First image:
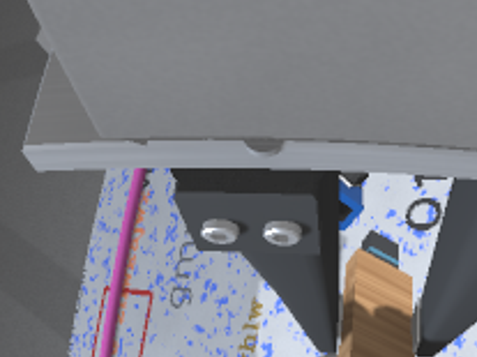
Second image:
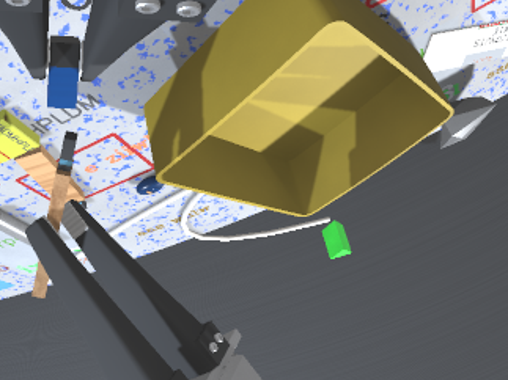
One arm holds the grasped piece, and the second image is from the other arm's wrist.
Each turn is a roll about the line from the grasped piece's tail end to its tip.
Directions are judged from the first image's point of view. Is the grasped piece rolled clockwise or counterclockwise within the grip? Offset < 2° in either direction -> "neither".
Clockwise
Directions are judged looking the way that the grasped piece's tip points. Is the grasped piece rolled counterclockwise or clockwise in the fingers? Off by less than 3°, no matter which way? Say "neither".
Clockwise
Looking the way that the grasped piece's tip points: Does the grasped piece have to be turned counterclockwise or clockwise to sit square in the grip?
Counterclockwise
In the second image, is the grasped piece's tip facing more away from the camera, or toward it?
Toward
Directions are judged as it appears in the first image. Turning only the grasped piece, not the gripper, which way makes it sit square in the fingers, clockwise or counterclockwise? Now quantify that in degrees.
Counterclockwise, 29.0°
